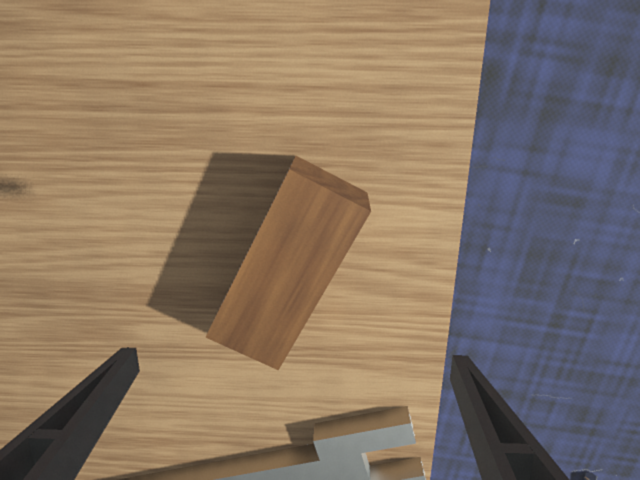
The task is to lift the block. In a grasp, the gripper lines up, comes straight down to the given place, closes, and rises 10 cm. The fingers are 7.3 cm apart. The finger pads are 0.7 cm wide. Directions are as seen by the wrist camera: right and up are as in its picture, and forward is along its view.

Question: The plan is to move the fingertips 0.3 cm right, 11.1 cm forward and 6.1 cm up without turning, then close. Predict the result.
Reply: It slips out as the fingers close.
